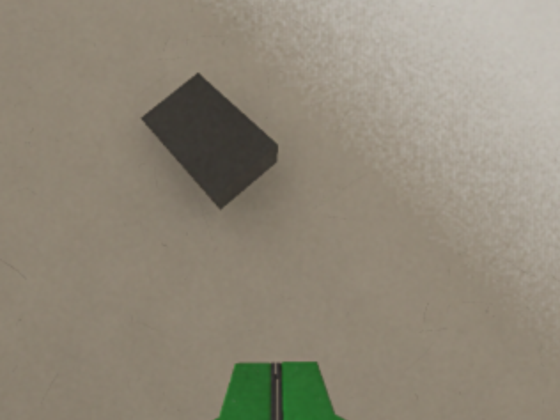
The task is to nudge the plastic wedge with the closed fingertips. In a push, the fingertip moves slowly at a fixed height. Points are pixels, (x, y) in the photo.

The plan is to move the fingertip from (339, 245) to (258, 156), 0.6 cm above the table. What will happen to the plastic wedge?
It slides, and turns counterclockwise by about 10° (seen from above).
